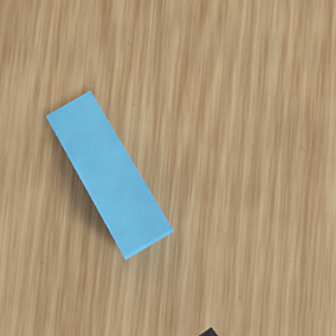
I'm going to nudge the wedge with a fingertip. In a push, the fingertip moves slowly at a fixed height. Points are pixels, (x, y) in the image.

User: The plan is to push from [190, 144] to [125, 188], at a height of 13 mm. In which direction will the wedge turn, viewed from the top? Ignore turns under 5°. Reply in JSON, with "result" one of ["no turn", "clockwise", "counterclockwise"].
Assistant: {"result": "no turn"}
